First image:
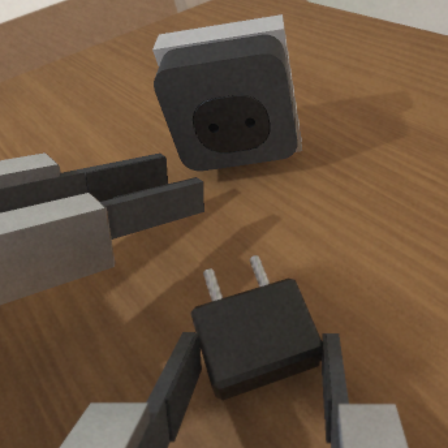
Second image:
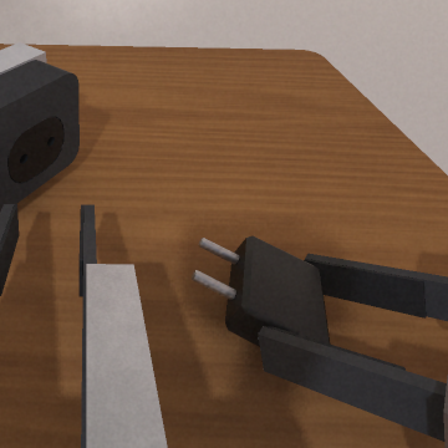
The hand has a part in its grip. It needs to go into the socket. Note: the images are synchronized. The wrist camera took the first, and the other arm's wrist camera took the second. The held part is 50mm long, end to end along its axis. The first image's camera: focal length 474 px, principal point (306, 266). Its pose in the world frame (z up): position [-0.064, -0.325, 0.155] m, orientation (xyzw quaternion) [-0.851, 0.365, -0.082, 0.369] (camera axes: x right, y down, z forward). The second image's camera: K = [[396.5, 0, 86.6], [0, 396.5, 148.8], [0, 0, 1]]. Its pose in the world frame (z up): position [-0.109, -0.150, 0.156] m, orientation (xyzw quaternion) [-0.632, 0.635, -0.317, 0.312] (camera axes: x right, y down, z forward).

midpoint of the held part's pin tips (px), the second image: (196, 257)
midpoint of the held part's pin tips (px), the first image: (231, 264)

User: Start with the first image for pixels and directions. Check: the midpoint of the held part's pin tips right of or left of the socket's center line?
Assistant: right

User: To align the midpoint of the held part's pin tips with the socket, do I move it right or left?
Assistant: left
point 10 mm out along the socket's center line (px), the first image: (230, 135)

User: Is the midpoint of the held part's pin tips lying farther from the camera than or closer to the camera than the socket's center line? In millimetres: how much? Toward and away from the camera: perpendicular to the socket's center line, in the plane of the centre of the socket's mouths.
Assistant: 11.3 mm farther
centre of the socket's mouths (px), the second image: (37, 149)
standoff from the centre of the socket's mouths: 89.1 mm
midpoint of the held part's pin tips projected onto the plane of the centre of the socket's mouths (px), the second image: (41, 167)
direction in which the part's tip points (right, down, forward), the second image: [-0.89, -0.43, 0.15]
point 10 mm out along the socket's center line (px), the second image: (52, 157)

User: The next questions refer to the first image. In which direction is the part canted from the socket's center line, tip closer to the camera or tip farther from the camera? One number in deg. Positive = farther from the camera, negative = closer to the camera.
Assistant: -10

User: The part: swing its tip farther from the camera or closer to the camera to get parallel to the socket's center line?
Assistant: farther
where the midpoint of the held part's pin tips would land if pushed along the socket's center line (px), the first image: (239, 145)

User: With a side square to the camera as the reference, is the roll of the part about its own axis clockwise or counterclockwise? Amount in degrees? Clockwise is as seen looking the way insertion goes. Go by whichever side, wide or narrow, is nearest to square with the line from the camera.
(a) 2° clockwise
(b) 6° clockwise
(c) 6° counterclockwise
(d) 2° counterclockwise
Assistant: b
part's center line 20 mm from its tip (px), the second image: (243, 280)
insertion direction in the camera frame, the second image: [-0.77, -0.39, 0.51]
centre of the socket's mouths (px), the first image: (231, 125)
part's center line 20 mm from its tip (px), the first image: (246, 306)

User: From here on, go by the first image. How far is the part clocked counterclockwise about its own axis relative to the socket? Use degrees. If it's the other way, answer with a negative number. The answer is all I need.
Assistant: -7

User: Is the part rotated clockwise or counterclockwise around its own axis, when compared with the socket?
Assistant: clockwise
